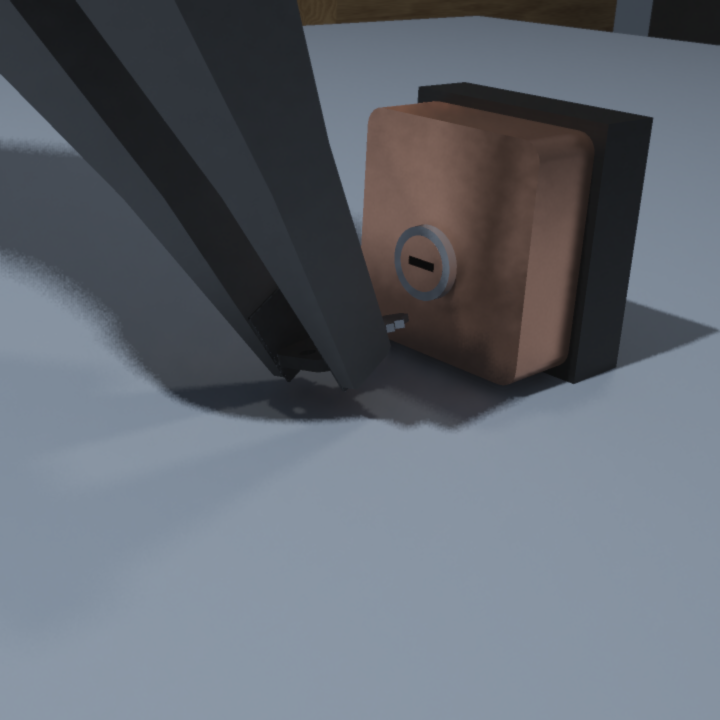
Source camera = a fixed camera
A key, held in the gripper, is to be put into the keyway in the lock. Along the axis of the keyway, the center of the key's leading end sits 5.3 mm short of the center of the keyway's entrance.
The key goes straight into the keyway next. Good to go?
Not yet. Swing the key's tail end 5.3 deg toward the top of the picture, pivoting on its tip. Twist it 12.1 deg clockwise, as seen from its tail end. Shift the key 12.0 mm toward the top of the picture and 5.3 mm toward the viewer. Then guide it straight in.

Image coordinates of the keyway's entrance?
[421, 263]

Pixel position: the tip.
[404, 317]

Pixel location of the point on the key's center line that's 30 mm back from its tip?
[320, 353]

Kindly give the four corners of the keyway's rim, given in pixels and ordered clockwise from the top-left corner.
[409, 255], [434, 263], [433, 272], [408, 263]

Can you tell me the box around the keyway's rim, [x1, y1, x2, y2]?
[408, 255, 434, 272]

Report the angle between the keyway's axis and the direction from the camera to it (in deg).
44.8 deg

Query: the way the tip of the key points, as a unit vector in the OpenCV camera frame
[0.70, -0.31, 0.65]

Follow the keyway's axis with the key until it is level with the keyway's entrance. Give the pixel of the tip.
[419, 312]

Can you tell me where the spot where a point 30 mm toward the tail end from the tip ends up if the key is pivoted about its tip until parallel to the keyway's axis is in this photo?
[317, 342]

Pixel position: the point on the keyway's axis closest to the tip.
[406, 267]
